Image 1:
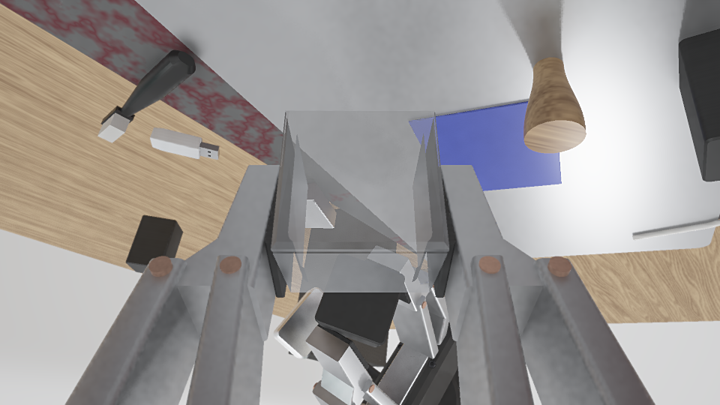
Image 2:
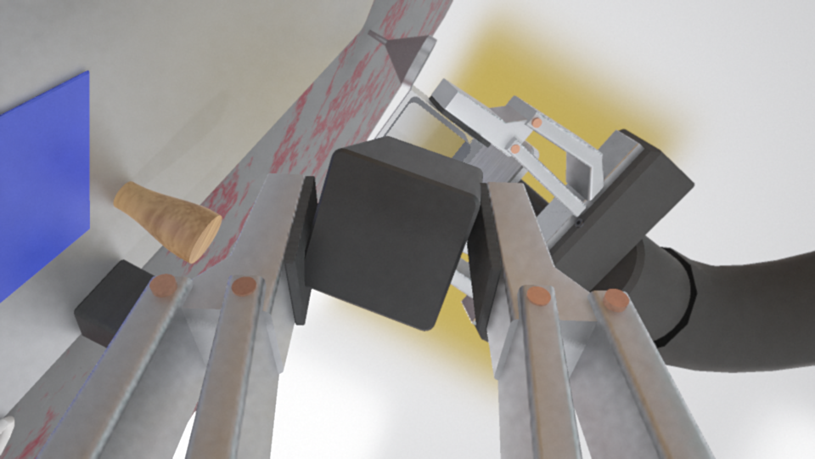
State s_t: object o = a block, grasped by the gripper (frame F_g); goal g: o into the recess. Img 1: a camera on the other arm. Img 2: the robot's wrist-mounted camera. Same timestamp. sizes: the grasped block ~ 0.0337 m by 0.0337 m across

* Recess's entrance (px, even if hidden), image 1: [360, 229]
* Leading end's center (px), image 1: [360, 297]
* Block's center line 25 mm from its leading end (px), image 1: [359, 303]
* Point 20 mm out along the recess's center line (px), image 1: [360, 253]
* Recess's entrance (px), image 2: [419, 154]
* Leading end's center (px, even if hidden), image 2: [416, 202]
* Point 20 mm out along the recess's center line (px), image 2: [419, 164]
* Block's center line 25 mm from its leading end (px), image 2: [403, 219]
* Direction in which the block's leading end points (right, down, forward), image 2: [0.16, -0.24, 0.96]
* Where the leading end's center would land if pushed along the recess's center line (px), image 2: [419, 155]
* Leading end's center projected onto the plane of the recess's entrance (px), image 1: [360, 229]
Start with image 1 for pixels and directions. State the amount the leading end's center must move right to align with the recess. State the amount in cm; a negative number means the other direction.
0.0
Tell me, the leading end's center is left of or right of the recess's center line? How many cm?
0.0 cm
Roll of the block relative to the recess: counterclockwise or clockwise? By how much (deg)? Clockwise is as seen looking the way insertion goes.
Counterclockwise, 19°
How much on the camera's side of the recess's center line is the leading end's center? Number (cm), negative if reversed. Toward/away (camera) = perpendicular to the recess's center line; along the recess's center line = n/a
0.0
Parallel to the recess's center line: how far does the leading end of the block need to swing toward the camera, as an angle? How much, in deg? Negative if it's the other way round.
-9
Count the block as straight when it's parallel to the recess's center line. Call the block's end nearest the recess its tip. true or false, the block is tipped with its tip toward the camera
true
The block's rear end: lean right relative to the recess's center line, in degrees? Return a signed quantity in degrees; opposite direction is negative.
-1
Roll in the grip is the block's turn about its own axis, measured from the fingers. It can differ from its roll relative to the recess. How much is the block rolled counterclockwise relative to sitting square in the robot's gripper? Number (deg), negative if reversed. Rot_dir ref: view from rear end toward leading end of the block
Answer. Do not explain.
-16
